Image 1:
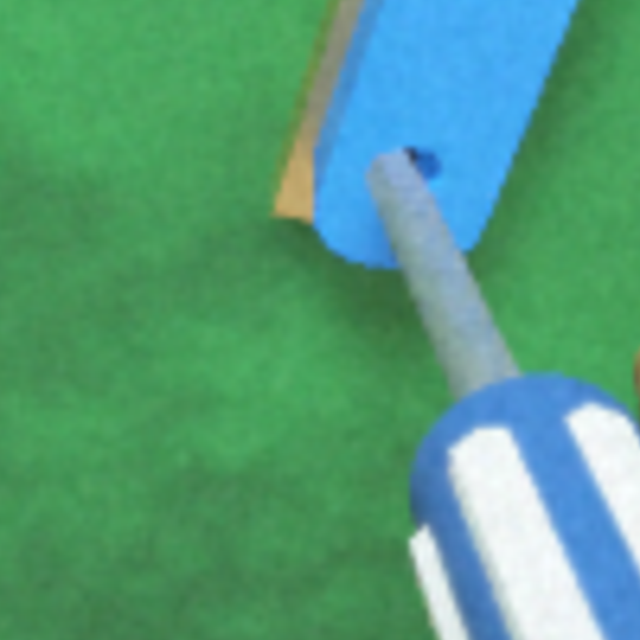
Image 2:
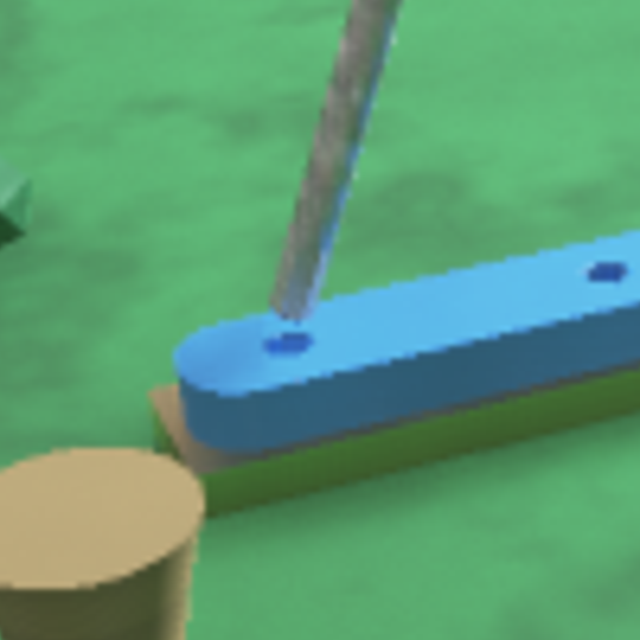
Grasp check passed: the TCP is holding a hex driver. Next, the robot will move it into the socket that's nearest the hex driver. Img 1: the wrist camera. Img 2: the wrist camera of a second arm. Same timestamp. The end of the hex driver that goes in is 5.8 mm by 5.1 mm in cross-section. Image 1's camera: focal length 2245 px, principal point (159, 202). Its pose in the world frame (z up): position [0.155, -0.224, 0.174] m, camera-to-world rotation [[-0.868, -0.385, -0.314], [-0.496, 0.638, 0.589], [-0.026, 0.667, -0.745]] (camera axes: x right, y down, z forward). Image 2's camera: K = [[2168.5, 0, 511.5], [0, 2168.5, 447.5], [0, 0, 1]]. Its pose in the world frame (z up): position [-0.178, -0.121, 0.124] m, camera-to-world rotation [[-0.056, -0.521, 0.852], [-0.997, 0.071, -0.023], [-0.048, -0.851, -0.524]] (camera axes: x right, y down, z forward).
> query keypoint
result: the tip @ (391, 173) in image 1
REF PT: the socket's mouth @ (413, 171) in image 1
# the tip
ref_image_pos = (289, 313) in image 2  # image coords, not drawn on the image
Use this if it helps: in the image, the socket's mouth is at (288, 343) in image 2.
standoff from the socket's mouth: 3 mm
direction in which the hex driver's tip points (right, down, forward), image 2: [-0.29, 0.87, 0.40]
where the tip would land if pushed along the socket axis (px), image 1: (389, 157)

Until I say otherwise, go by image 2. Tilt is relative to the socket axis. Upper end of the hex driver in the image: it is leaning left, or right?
right

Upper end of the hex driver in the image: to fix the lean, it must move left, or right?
left

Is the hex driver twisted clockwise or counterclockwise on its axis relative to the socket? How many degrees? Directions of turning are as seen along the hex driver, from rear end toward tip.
Can't tell exactly from this view: somewhere between 1° counterclockwise and 33° counterclockwise. A closer look or another angle would help.
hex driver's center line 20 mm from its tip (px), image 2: (330, 166)

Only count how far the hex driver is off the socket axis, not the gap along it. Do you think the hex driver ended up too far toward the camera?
No

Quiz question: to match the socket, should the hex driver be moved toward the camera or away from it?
Toward it
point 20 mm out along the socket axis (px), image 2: (271, 197)
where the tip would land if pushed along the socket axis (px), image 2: (291, 331)

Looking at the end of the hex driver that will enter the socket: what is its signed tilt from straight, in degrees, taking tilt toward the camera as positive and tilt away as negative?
4°

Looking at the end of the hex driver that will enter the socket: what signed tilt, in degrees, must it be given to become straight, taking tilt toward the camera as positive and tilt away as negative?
-4°
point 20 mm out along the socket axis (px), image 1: (425, 304)
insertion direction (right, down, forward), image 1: [0.03, -0.67, 0.74]

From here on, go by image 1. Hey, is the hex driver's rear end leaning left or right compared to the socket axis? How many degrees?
8° right

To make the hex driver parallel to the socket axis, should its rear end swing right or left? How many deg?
8° left

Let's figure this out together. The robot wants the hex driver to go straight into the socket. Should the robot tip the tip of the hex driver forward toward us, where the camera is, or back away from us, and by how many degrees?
Forward toward us, 19 degrees.

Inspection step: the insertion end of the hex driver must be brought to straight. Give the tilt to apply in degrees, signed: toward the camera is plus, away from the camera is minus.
19°
